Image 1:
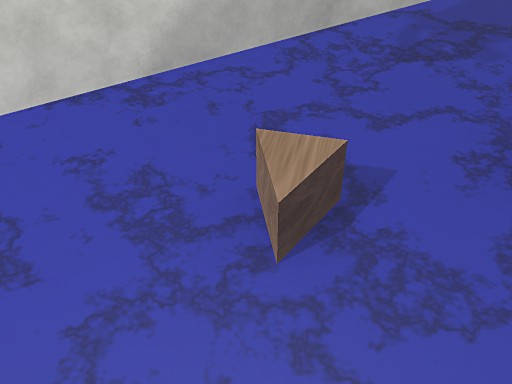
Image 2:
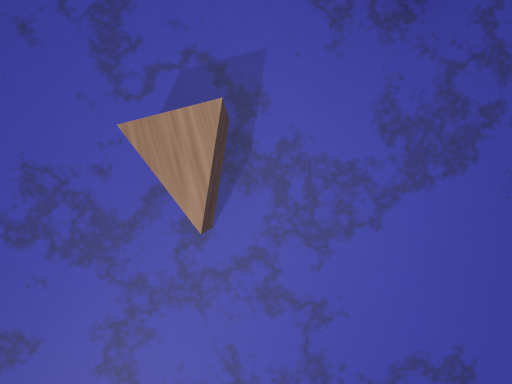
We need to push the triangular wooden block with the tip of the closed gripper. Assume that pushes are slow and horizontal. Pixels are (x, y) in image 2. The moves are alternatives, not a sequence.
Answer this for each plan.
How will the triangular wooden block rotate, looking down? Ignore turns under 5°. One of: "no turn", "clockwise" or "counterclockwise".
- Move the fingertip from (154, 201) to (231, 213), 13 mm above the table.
counterclockwise
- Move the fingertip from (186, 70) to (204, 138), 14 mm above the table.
clockwise
